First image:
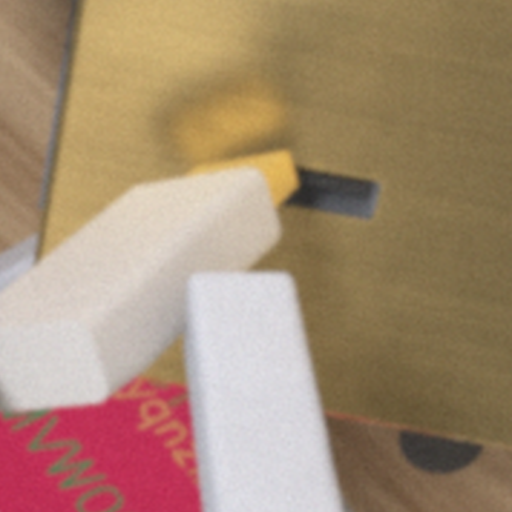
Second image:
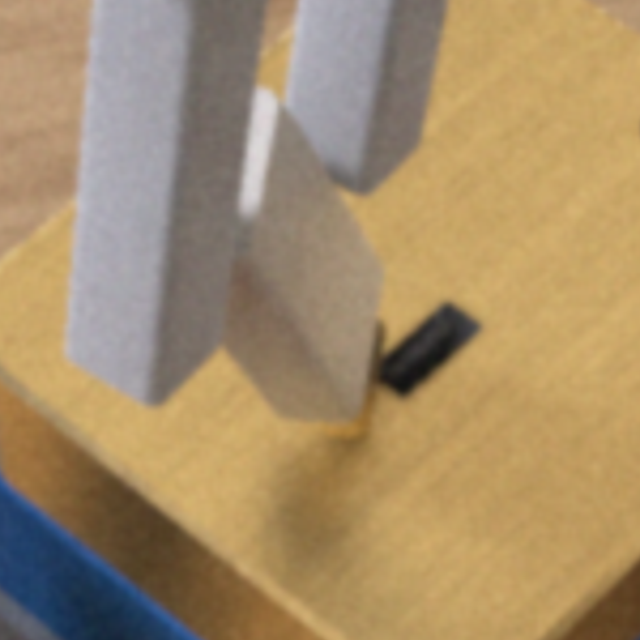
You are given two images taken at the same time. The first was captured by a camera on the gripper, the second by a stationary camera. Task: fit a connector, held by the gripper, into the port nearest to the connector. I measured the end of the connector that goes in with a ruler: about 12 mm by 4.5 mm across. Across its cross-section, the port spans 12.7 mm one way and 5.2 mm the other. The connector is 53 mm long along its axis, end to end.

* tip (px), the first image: (247, 175)
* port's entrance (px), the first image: (323, 191)
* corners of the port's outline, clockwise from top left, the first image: (274, 162), (382, 182), (371, 220), (264, 200)
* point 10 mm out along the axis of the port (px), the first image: (323, 232)
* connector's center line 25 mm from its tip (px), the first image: (154, 257)
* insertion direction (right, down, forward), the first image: [0.12, -0.52, 0.84]
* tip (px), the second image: (356, 381)
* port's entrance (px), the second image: (425, 349)
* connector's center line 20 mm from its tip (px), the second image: (308, 310)
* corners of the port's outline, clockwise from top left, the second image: (365, 372), (447, 299), (485, 327), (404, 400)
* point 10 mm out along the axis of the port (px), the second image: (431, 289)
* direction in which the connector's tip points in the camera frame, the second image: [0.24, 0.36, 0.90]
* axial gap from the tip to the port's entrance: 2.3 mm
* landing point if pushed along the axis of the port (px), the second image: (355, 394)
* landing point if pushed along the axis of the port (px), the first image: (248, 166)
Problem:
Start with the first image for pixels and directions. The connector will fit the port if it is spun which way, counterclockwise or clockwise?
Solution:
clockwise
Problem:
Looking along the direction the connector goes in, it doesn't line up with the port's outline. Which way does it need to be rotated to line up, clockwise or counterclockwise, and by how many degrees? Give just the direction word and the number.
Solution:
clockwise 30
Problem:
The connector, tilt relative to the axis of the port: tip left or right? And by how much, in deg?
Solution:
21 deg right
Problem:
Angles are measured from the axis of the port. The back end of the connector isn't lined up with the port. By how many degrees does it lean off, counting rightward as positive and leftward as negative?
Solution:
-21°
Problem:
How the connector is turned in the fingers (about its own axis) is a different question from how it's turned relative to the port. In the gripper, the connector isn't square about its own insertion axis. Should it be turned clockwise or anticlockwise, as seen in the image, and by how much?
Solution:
clockwise, 21°
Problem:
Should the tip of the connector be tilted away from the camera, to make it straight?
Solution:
No
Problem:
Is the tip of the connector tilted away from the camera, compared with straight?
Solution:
Yes
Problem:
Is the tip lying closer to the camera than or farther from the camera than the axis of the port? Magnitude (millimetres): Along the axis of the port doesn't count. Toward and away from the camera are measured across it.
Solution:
3.1 mm closer
